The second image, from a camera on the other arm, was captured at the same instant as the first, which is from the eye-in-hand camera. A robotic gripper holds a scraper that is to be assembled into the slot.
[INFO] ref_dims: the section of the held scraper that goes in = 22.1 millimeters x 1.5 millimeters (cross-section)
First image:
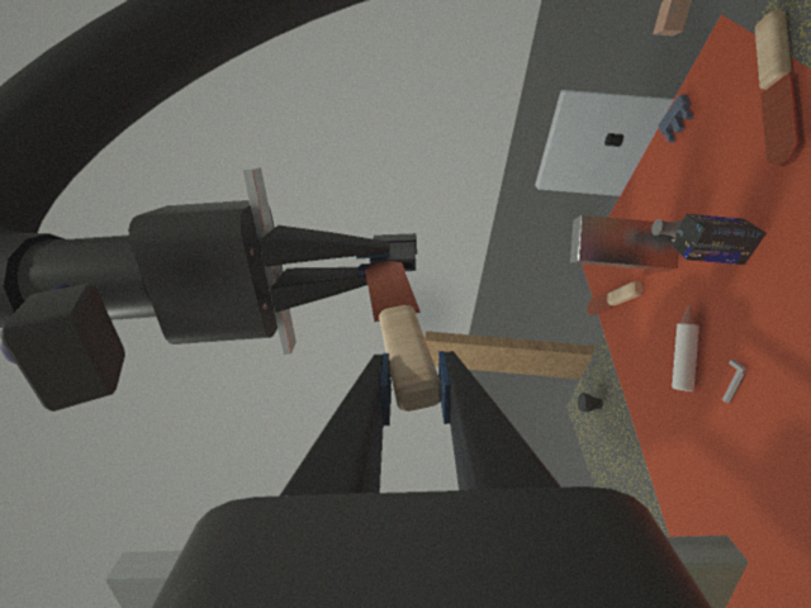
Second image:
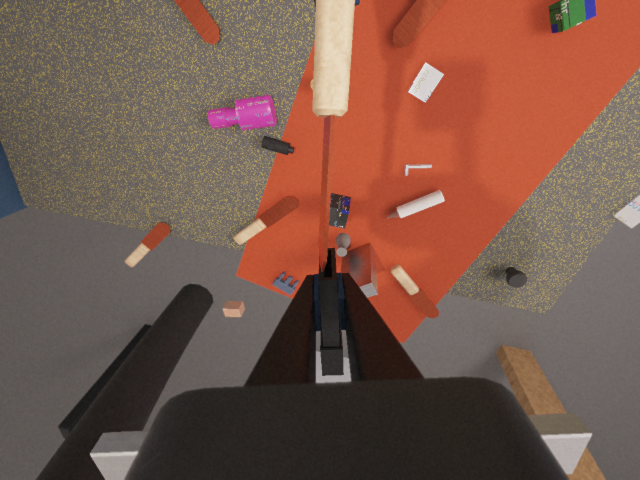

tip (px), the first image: [382, 262]
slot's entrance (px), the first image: [392, 265]
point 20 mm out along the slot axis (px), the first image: [391, 277]
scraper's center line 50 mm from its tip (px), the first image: [393, 302]
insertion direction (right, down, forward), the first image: [0.00, -0.41, 0.91]
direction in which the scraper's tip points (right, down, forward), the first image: [-0.16, -0.48, 0.86]
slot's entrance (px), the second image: [327, 262]
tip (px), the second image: [321, 268]
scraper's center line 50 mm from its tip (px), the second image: [327, 153]
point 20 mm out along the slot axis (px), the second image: [325, 224]
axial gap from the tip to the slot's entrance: 1 mm
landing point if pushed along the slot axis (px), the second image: [321, 270]
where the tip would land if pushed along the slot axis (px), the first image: [382, 262]
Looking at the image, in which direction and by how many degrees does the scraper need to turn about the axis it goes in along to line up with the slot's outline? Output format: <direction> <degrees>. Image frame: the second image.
clockwise 6
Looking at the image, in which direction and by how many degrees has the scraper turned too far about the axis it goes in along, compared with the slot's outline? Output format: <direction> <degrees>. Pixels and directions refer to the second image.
counterclockwise 6
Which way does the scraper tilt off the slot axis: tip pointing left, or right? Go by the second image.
left
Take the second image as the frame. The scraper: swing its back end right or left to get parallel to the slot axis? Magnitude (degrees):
left, 6 degrees
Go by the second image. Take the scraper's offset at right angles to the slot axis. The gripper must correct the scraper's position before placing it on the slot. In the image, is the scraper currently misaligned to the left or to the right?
To the left
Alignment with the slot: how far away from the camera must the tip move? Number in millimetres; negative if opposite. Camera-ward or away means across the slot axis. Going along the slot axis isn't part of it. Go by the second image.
6
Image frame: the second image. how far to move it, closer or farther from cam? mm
farther, 6 mm
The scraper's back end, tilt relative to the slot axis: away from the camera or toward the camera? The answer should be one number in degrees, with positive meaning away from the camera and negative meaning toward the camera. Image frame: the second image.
9
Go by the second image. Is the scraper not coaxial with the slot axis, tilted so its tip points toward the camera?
yes
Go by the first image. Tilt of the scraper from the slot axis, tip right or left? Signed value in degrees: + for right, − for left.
-10
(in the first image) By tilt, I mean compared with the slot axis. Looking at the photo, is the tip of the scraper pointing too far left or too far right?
It's pointing too far left.
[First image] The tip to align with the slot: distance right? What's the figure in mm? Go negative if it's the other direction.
7
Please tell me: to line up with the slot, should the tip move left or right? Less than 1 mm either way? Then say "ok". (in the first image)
right
